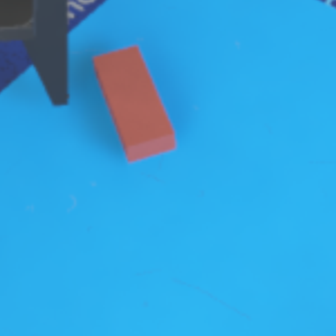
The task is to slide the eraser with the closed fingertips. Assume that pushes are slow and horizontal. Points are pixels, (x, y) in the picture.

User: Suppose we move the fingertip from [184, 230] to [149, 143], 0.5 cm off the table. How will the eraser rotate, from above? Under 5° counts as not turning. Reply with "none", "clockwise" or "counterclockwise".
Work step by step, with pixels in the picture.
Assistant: In the picture, it goes mostly up.
The center of mass is at [133, 101].
The push's line passes through the center of mass.
Pushing up, through the center of mass, slides it with almost no turn.
Answer: none
